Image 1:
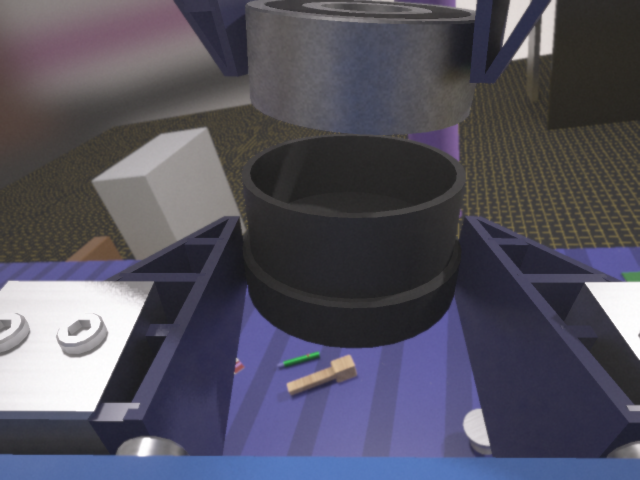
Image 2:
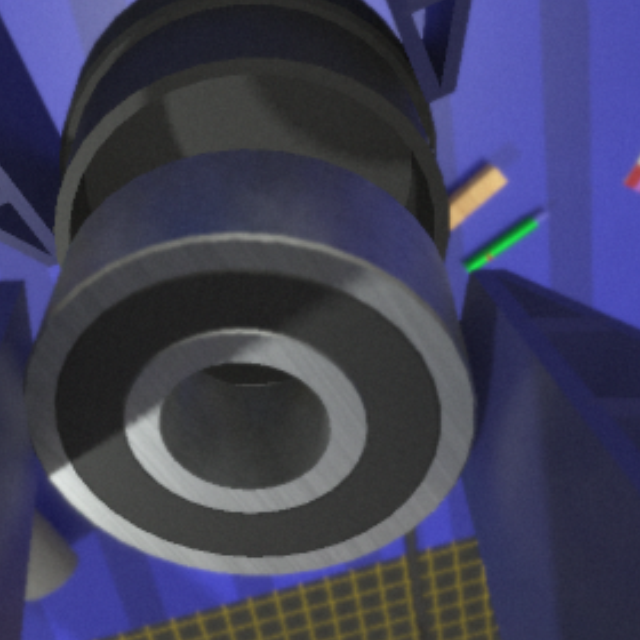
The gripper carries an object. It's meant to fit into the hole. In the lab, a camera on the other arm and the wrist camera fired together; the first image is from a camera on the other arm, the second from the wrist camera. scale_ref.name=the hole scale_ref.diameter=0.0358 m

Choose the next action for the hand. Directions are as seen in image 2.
Swing the object's back end 4° right, pivoting on its leading end. Shift the object 2 mm to the near side. Then push it straight in.
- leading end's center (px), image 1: (358, 98)
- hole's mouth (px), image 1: (351, 166)
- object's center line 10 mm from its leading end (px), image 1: (364, 31)
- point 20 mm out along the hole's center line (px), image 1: (354, 41)
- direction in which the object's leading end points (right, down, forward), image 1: [-0.04, 0.83, 0.55]
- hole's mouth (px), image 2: (250, 246)
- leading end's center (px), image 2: (250, 328)
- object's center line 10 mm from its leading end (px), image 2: (245, 402)
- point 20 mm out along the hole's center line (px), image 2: (257, 378)
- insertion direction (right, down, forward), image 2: [0.03, -0.58, 0.81]
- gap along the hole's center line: 11 mm
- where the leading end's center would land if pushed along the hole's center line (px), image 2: (247, 259)
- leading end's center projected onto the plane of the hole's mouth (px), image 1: (356, 163)
